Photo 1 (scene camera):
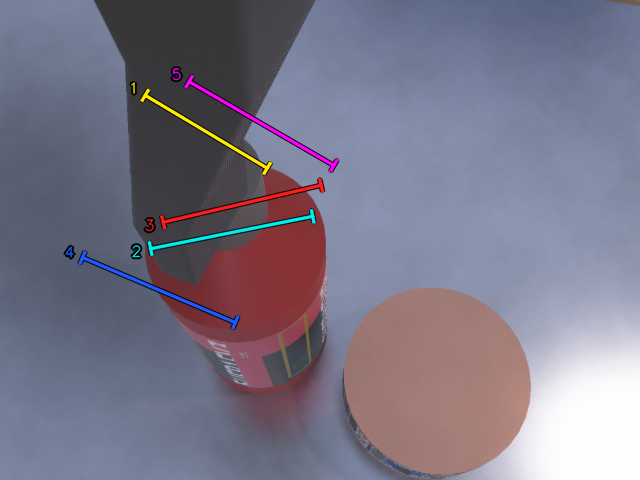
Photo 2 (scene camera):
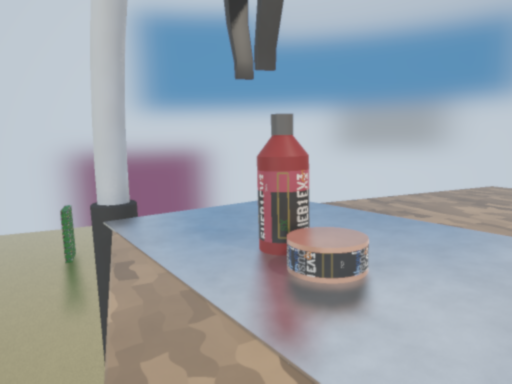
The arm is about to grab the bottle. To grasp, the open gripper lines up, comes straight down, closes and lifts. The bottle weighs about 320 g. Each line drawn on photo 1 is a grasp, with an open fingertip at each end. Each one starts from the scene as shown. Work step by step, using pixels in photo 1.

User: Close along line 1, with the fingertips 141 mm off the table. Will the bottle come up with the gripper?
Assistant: Open fingertips: (145, 95) and (267, 168)
Way in: a finger hits the bottle at (244, 140).
Answer: No

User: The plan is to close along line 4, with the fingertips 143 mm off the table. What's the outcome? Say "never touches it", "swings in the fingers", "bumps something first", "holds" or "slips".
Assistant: Open fingertips: (82, 257) and (235, 322)
Way in: clear.
Between the pads: nothing. They close 7 mm to the side of it.
Answer: never touches it
